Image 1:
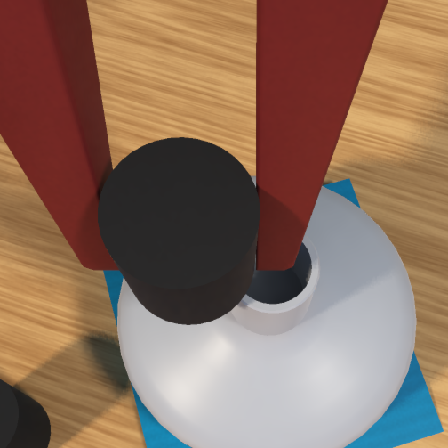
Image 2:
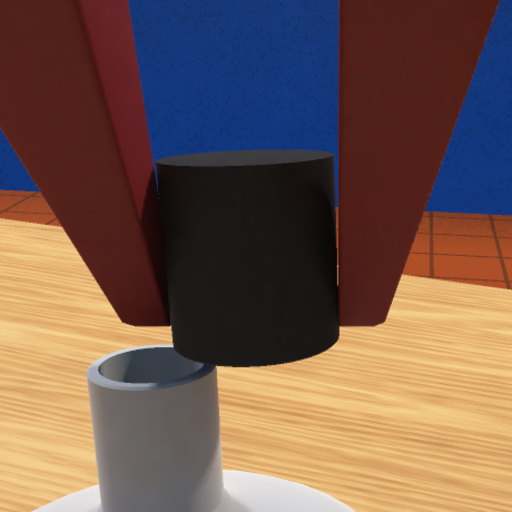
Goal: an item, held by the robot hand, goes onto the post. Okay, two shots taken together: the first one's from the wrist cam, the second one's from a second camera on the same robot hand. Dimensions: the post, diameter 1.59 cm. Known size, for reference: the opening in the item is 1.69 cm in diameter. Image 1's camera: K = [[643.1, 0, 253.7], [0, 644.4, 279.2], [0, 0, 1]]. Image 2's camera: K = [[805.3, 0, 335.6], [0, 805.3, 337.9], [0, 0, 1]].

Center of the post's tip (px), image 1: [272, 265]
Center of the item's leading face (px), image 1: [190, 262]
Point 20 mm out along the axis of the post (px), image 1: [277, 221]
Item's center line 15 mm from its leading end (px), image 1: [183, 230]
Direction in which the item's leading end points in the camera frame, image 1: [-0.03, 0.27, 0.96]
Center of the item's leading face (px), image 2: [257, 340]
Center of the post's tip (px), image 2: [152, 364]
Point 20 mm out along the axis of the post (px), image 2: [138, 203]
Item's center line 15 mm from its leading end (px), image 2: [249, 219]
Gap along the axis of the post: 2.9 mm
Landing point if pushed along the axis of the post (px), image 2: [257, 362]
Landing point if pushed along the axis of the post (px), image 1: [192, 267]
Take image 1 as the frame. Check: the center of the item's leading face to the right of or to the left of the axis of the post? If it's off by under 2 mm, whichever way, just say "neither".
Left
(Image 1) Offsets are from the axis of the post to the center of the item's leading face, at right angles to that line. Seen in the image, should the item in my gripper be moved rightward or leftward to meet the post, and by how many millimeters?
Rightward, 13.2 mm
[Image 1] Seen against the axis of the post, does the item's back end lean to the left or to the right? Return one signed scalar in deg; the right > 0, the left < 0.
1.2
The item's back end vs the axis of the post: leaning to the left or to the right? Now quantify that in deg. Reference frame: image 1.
1.2° right
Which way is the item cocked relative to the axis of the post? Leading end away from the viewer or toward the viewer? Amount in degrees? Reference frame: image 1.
0.9° away
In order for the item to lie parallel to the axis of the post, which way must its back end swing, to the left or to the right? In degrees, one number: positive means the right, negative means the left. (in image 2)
1.1
